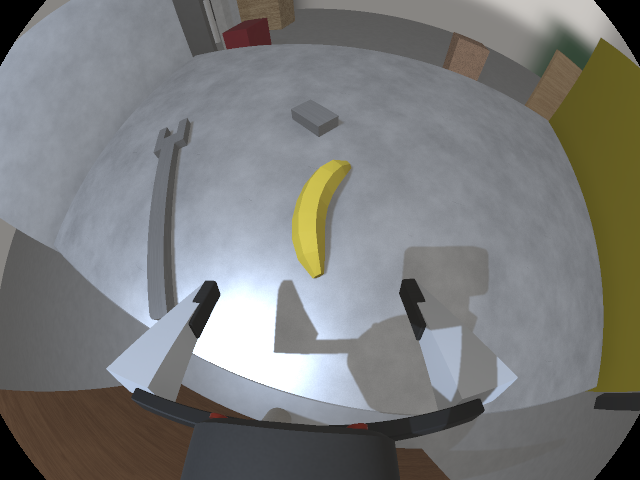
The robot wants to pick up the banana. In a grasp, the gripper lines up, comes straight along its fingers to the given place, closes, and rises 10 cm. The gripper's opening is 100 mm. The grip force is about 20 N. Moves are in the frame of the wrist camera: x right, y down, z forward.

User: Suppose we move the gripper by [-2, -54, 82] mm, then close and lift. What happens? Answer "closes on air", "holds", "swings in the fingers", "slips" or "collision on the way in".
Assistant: holds
